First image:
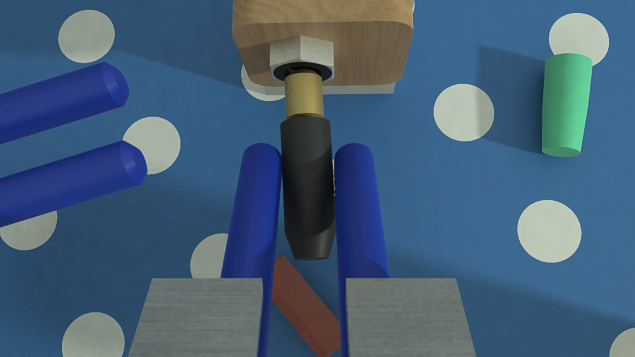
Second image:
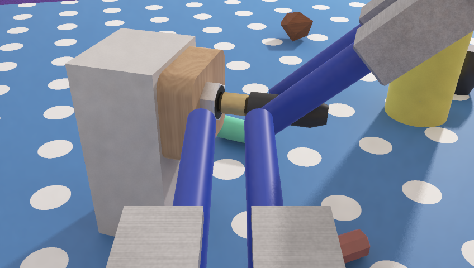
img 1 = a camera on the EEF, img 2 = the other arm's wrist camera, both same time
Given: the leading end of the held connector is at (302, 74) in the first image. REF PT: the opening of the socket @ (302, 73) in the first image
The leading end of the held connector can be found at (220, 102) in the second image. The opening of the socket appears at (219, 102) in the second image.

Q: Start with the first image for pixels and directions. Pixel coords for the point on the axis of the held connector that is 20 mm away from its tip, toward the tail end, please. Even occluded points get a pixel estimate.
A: (306, 146)

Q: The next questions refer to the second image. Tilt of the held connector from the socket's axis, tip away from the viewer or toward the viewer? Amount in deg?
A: Toward, 2.6°

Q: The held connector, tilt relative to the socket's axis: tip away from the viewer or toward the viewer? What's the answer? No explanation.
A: Toward

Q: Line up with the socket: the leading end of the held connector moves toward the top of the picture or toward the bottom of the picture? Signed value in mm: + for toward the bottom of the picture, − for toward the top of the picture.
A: 0

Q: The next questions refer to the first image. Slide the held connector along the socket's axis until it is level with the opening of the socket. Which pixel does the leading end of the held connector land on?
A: (302, 73)

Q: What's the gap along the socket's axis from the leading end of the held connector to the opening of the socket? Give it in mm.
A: 0 mm

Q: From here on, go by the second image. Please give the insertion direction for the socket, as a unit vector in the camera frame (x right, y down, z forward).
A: [-0.96, -0.15, 0.23]

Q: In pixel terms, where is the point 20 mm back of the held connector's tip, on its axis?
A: (262, 107)

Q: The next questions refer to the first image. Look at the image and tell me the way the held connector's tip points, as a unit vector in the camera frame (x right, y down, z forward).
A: [-0.05, -0.98, 0.21]

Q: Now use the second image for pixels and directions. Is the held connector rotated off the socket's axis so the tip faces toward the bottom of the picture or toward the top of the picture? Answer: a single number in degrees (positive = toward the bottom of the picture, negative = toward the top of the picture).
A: 1.3

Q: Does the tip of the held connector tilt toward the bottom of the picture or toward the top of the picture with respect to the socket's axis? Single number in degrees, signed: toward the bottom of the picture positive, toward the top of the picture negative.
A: 1.3

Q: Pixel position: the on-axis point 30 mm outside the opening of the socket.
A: (282, 111)

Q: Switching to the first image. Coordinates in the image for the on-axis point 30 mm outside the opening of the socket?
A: (302, 182)

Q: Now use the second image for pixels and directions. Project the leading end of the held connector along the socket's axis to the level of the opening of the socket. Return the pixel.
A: (219, 102)
